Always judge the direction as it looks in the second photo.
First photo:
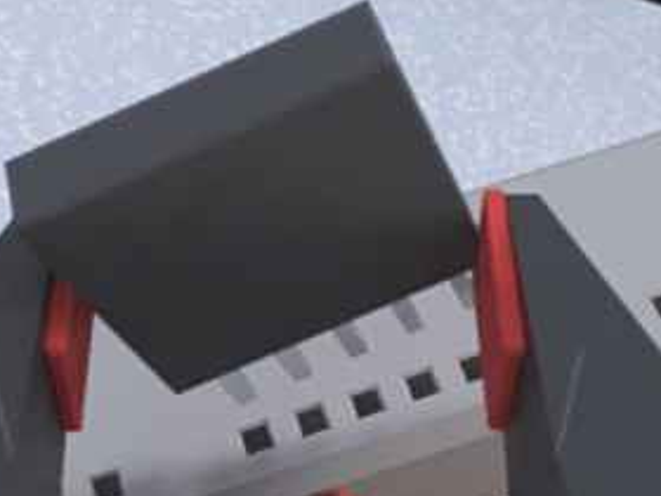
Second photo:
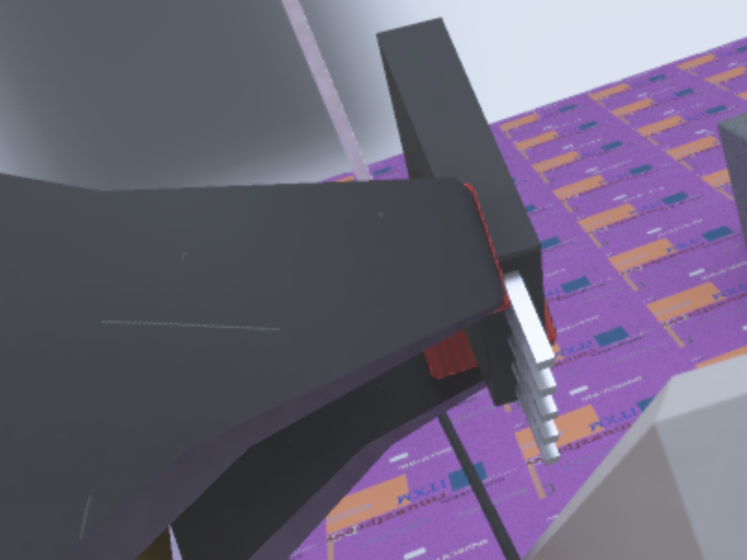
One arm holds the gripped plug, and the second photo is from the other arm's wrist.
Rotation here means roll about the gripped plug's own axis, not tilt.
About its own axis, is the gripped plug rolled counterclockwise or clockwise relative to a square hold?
Clockwise
